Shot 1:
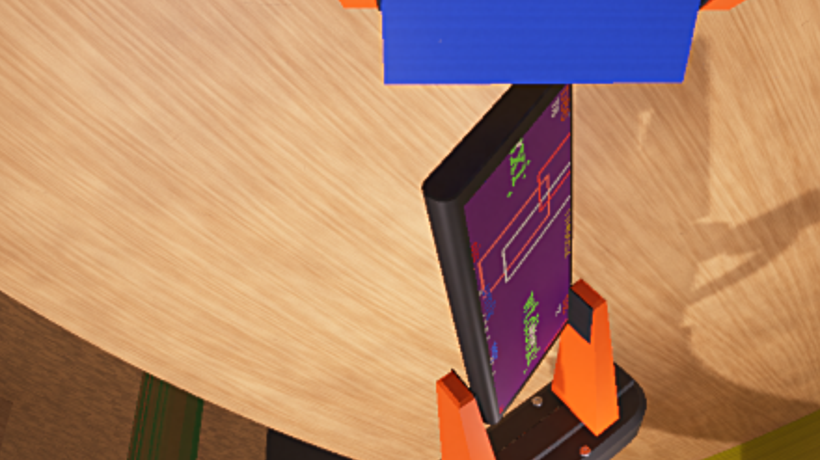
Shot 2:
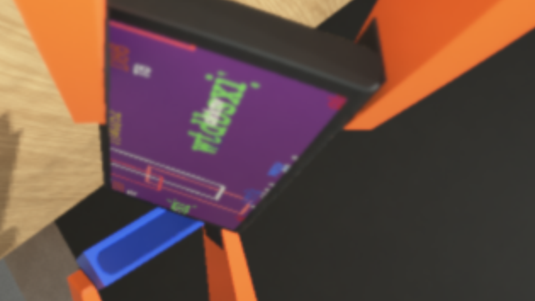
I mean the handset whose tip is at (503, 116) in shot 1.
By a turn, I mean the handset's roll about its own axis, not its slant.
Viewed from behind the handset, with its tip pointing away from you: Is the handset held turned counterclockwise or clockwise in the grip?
clockwise
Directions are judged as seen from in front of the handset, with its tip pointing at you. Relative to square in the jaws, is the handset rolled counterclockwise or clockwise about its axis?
counterclockwise
